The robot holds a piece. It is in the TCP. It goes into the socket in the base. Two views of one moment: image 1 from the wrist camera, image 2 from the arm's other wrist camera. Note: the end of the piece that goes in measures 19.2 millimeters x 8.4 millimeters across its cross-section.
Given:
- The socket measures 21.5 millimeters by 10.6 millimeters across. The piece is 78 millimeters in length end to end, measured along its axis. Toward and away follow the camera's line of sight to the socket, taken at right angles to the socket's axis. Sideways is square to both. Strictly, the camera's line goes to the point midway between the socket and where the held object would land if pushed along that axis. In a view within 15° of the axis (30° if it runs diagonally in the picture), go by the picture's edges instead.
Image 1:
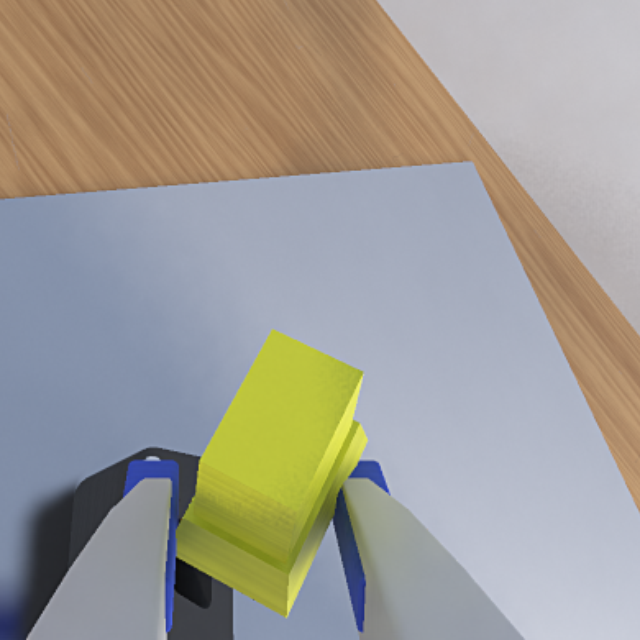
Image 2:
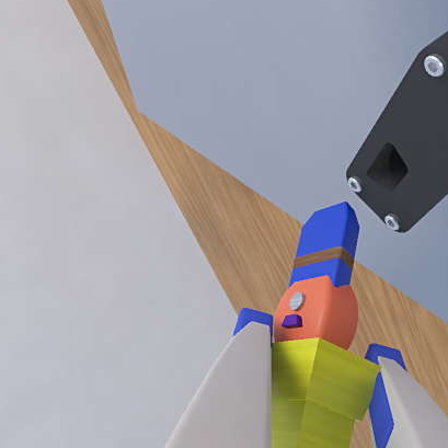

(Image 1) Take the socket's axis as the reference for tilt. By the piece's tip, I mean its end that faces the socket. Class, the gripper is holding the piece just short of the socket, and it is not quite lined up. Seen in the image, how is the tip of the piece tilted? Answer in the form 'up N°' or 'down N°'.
down 12°

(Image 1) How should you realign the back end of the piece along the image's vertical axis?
Tilt it down

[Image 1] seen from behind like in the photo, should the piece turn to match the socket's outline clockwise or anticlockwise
anticlockwise

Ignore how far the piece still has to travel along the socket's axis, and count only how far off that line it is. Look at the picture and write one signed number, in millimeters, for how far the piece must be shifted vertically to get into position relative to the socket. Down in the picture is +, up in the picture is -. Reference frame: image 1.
-3.4 mm

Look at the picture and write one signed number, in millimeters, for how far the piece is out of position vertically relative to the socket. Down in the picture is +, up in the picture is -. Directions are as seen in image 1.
+3.4 mm

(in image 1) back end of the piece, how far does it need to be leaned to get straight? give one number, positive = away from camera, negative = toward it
+32°

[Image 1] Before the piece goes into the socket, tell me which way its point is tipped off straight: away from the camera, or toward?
Away

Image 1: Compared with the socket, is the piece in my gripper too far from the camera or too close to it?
It's too close to the camera.

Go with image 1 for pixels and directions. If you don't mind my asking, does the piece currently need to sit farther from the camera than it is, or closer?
farther
